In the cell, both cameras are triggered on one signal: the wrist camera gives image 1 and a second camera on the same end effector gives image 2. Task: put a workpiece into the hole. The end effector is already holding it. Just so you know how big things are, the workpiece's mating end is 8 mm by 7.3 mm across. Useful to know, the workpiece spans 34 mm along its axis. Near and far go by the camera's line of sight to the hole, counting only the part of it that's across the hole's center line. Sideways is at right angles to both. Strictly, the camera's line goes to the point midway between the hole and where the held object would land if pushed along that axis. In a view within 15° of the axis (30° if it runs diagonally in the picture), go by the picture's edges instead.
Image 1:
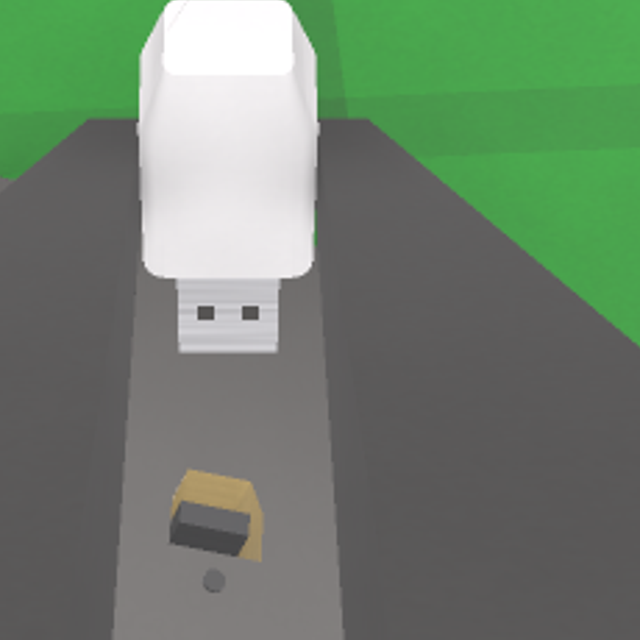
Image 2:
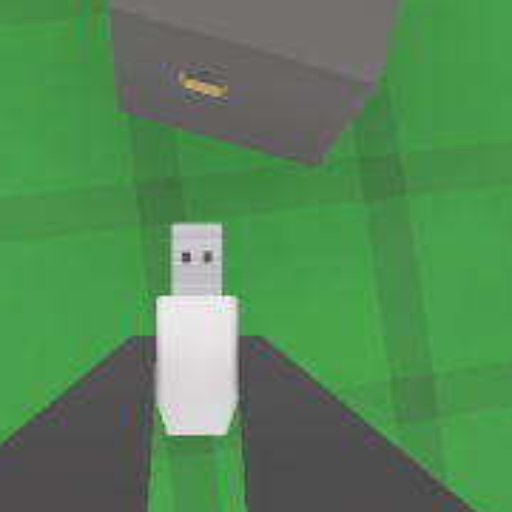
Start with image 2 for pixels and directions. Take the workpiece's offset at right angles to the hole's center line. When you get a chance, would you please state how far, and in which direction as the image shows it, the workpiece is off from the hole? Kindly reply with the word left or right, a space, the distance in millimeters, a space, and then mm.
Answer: right 5.8 mm
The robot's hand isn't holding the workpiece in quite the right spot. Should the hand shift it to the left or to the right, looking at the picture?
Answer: It should shift it to the left.
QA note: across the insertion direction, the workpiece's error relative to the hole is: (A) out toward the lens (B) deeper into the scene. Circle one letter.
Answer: B
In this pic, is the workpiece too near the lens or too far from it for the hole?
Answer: Too far
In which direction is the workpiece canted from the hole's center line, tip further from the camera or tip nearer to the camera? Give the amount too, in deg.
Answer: further, 1 deg
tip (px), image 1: [228, 316]
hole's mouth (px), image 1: [217, 513]
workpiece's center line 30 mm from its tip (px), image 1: [228, 75]
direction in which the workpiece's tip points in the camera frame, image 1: [0.00, 0.74, 0.68]
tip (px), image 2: [196, 227]
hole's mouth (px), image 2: [202, 85]
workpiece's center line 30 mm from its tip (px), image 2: [196, 408]
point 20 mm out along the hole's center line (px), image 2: [168, 198]
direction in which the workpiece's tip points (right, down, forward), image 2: [0.00, -0.98, 0.20]
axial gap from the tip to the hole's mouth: 22.6 mm
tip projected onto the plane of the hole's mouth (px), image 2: [233, 101]
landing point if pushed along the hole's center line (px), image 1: [158, 460]
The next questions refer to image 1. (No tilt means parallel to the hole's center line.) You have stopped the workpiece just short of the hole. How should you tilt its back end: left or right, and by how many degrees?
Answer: Right, 15°
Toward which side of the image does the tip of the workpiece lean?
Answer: Right
